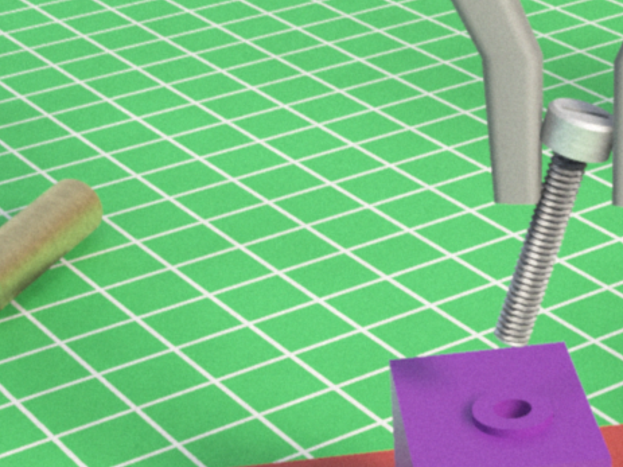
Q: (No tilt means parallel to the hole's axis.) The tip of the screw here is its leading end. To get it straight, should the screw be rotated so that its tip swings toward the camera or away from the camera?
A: Away from the camera

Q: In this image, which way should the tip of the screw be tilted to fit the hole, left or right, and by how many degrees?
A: Right, 18 degrees

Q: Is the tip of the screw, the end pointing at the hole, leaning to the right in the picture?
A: No

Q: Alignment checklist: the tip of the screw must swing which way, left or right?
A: right
